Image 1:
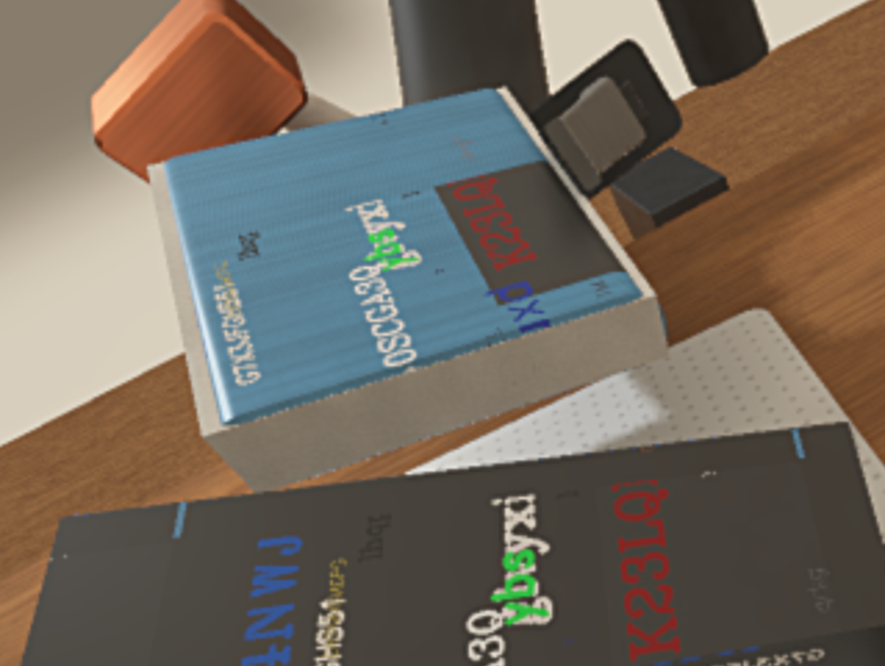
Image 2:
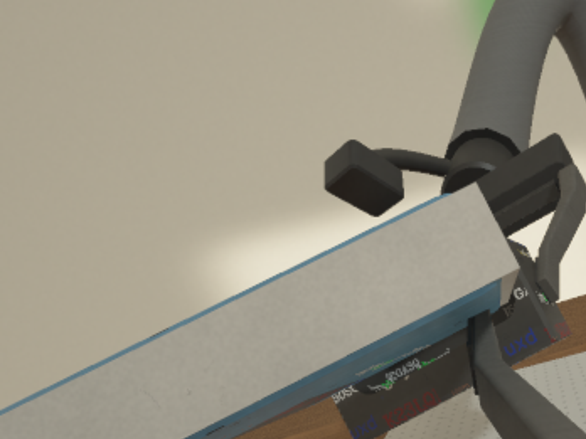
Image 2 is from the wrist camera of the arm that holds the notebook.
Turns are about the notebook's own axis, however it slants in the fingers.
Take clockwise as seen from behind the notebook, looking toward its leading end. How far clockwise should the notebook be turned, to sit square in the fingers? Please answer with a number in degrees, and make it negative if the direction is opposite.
20
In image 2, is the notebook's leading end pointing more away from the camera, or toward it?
Away
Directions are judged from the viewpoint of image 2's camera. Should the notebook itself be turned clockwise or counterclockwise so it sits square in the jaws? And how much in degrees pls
20° clockwise
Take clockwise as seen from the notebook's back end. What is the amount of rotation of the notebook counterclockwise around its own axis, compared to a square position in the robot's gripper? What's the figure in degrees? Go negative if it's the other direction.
20
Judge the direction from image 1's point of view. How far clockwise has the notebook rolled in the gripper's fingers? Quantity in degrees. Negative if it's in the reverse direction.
20
